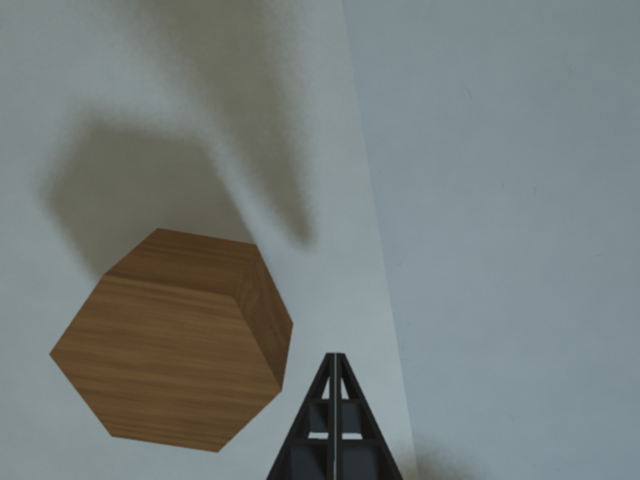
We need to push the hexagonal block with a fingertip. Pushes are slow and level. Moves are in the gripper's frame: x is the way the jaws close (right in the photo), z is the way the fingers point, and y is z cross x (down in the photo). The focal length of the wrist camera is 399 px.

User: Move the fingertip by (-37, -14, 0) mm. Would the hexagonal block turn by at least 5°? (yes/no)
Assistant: yes

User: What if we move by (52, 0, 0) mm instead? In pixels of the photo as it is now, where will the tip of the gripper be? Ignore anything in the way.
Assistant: (477, 363)

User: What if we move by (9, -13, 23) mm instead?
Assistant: (356, 300)
